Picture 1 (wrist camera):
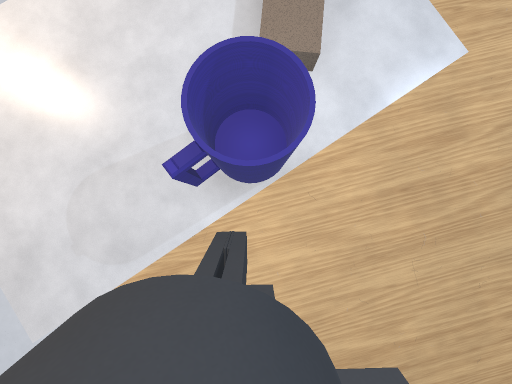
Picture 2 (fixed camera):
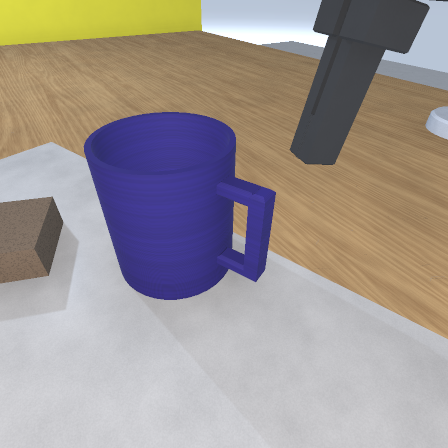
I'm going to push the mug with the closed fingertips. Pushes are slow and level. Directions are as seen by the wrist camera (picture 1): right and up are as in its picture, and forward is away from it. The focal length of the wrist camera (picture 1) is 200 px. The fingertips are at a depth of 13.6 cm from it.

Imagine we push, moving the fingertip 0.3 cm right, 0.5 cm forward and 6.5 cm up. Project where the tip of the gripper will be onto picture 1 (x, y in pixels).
[237, 152]

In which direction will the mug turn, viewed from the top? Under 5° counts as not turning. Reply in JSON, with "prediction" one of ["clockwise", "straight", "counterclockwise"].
{"prediction": "straight"}

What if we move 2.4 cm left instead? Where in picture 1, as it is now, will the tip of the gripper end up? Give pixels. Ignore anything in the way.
[198, 246]

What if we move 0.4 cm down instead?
[232, 252]
